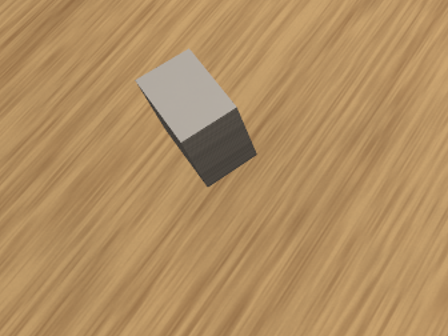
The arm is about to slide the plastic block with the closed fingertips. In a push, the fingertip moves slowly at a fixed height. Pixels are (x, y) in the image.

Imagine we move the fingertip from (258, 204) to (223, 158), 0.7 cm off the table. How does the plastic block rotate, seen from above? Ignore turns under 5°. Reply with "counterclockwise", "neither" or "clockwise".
neither
